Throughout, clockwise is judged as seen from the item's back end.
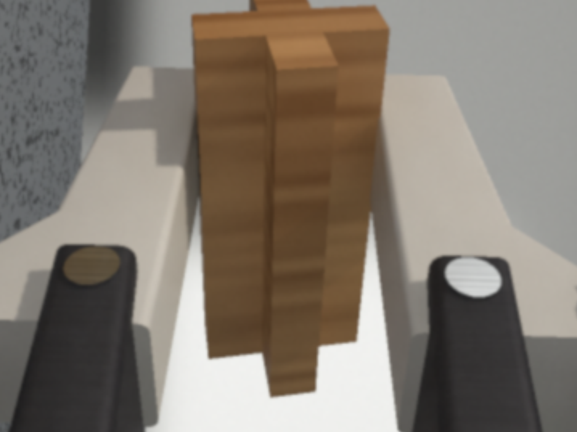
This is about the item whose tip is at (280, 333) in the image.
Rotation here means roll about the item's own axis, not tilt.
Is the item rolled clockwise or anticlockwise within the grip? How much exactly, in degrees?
anticlockwise, 11°
